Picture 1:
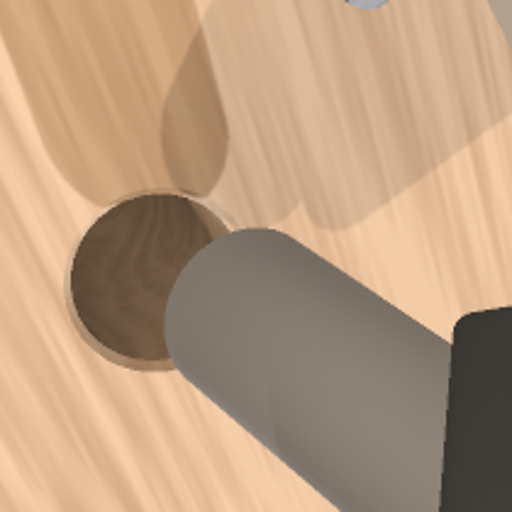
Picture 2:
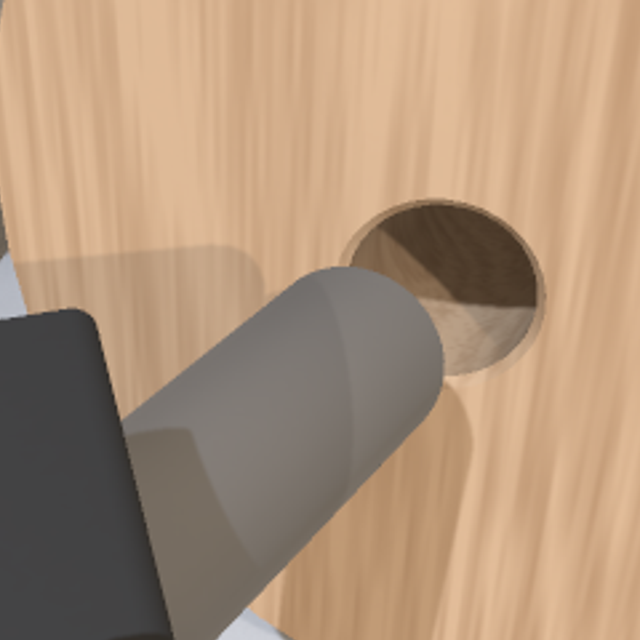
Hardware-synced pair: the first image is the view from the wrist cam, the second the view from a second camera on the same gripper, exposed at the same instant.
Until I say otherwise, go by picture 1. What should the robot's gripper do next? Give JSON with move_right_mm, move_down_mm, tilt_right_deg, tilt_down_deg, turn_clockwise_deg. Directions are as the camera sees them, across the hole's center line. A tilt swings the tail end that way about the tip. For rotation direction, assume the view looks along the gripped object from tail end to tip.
{"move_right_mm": -3.4, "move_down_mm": 0.6, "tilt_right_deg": -7, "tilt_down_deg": -4, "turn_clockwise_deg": 0}
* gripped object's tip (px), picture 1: (246, 313)
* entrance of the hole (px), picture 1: (162, 283)
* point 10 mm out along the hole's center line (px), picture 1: (204, 324)
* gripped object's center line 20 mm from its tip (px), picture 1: (380, 415)
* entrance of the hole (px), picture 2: (435, 298)
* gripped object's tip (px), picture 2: (350, 358)
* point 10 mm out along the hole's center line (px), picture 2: (399, 356)
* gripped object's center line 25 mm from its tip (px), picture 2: (197, 499)
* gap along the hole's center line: 11.4 mm
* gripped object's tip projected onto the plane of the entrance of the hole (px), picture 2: (394, 292)
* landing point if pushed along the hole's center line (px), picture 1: (197, 267)
